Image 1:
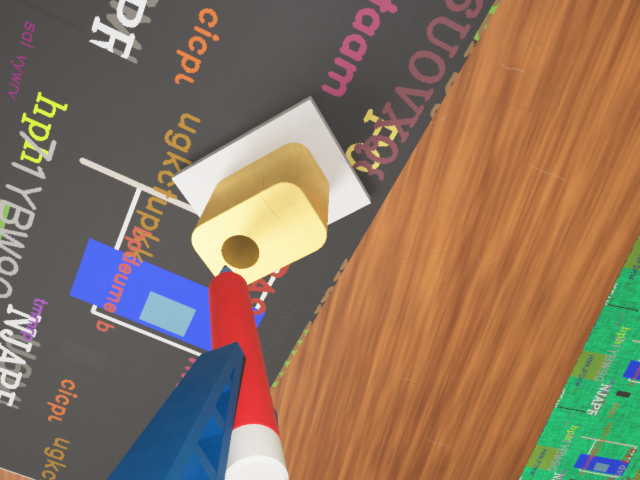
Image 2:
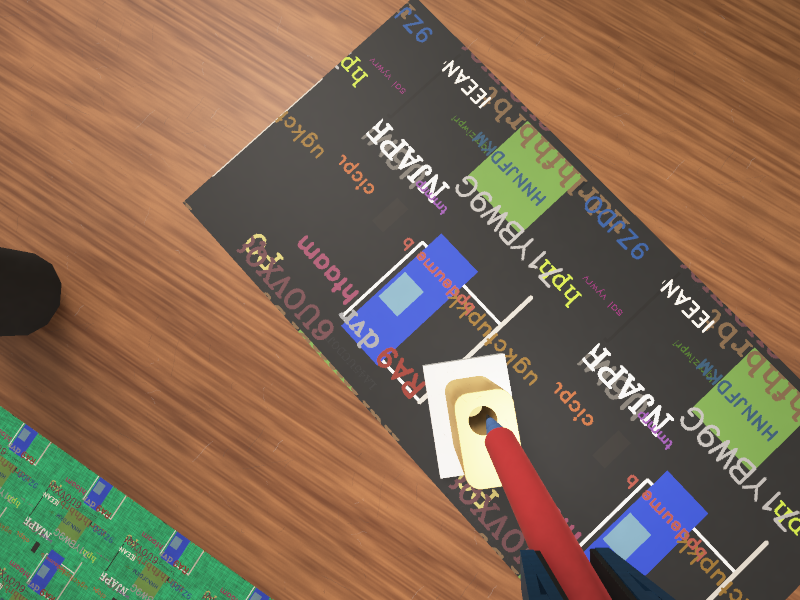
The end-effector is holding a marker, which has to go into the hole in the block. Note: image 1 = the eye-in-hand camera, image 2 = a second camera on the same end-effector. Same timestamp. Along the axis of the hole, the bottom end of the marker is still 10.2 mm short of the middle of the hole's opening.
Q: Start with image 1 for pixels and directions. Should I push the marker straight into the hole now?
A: Not yet. Swing the marker's back end 10° to the left and 12° away from the viewer, pivoting on its leading end. Move the marker 4.3 mm to the right and 3.3 mm toward the viewer. Then push it straight in.
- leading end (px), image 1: [225, 266]
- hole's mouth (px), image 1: [240, 252]
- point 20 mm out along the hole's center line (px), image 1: [233, 274]
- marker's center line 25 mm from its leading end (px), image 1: [228, 289]
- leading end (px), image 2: [487, 415]
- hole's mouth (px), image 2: [483, 420]
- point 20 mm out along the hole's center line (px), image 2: [490, 430]
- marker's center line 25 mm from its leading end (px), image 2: [500, 441]
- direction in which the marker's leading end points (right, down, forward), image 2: [-0.02, -0.19, 0.98]
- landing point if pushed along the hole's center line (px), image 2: [483, 411]
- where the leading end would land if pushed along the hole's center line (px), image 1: [229, 255]
